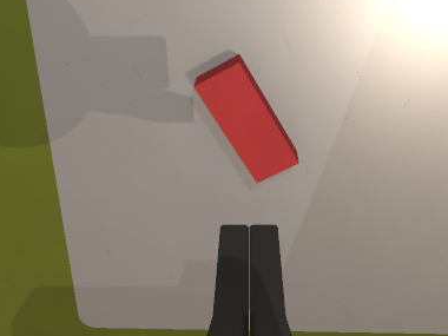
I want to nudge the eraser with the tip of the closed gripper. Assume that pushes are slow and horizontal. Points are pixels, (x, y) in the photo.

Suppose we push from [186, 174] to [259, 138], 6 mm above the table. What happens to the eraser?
It slides, and turns counterclockwise by about 35° (seen from above).

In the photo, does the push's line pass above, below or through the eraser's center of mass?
Below it

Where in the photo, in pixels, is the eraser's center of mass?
[248, 120]

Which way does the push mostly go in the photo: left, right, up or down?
right
